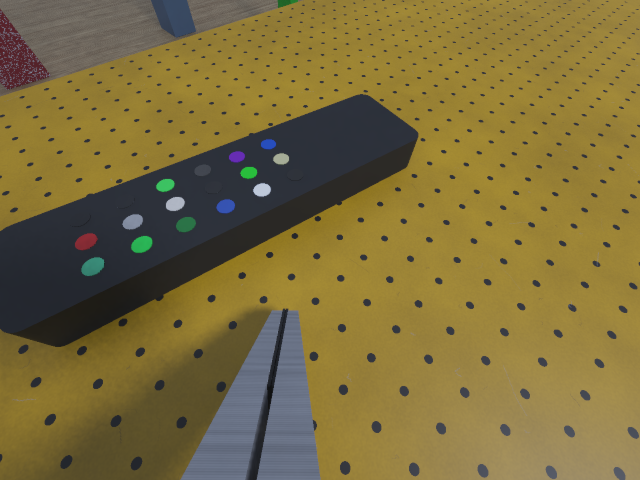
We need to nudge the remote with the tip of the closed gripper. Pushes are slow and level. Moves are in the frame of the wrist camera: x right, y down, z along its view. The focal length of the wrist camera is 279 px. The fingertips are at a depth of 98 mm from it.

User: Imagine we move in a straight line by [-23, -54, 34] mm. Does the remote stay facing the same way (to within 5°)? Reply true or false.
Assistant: true

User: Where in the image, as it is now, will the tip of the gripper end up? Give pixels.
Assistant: [246, 185]

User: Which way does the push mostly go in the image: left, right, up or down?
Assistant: up

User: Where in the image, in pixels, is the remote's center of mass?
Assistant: [244, 191]

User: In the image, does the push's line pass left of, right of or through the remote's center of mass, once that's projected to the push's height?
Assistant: Through it

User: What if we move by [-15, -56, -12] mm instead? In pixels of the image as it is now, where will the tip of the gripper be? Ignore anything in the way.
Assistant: [231, 147]

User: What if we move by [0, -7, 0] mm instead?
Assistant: [286, 299]
